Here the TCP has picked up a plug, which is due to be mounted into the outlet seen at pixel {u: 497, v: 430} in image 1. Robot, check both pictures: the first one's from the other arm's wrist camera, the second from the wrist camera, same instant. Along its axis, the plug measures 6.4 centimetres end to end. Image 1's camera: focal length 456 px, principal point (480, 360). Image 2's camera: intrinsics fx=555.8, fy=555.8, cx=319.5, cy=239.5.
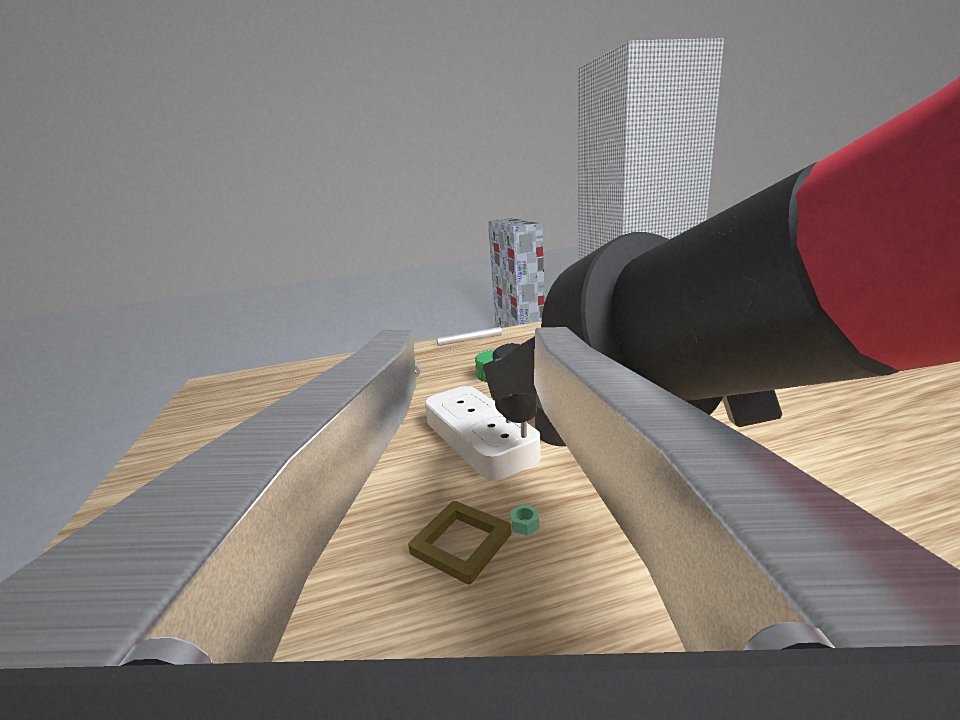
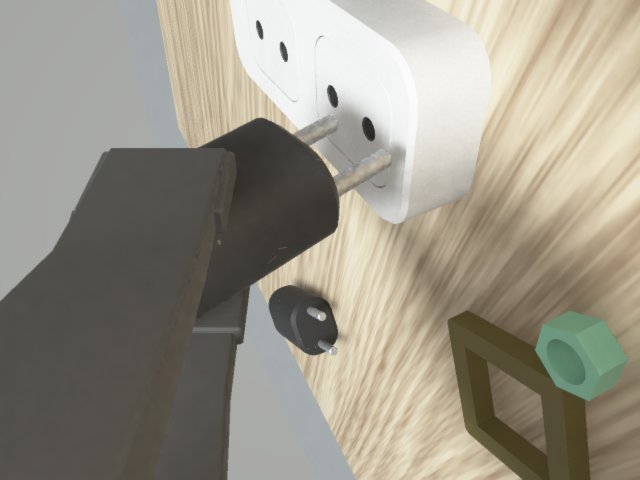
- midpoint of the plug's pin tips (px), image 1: (516, 429)
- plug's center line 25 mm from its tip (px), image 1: (515, 401)
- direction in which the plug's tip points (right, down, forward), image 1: [0.06, 0.84, 0.54]
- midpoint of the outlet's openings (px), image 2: (349, 112)
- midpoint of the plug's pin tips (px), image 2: (359, 138)
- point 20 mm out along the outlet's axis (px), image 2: (281, 133)
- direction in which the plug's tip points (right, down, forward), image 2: [0.78, -0.50, 0.37]
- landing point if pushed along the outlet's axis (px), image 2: (387, 129)
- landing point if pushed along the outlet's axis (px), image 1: (516, 438)
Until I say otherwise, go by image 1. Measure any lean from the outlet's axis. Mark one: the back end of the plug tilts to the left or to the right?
right
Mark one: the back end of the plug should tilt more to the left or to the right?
left
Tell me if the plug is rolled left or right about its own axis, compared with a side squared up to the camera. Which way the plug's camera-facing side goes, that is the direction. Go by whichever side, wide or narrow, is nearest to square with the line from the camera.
right
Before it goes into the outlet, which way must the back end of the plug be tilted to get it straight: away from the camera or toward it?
The back end must be tilted 10.9° away from the camera.
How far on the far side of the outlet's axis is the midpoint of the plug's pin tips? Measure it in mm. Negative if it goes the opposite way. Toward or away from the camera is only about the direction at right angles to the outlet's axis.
-13
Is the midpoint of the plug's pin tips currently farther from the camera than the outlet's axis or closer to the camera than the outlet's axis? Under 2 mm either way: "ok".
closer
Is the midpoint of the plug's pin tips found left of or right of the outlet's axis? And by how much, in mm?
right, 13 mm
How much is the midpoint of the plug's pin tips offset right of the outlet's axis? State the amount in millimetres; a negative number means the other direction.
13
